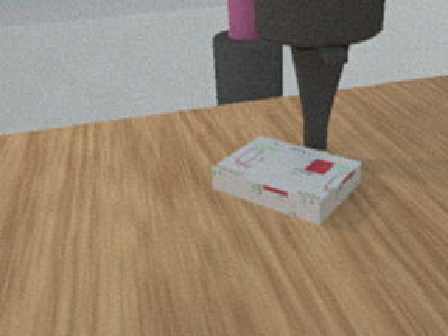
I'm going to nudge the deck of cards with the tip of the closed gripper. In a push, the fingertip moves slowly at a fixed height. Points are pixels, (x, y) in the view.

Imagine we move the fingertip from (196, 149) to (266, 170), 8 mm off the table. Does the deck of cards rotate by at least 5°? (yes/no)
no
